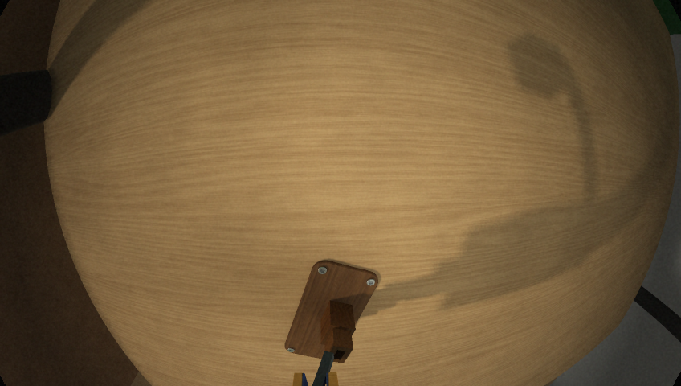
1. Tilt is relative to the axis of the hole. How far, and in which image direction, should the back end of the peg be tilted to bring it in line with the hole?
18.1° to the right

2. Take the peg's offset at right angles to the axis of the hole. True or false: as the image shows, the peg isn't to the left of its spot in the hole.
False

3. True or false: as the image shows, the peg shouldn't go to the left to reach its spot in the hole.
True

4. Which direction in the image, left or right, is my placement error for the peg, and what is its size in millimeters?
Left, 5 mm

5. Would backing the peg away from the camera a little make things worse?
No

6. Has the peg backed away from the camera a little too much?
No

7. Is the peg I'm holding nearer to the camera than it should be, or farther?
It's nearer than it should be.

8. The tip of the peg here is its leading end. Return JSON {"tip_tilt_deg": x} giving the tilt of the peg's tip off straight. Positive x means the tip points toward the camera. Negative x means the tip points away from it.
{"tip_tilt_deg": 16.0}

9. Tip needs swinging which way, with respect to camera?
Away from the camera.

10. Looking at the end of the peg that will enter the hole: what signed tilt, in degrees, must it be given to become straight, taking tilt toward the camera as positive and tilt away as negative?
-16.0°
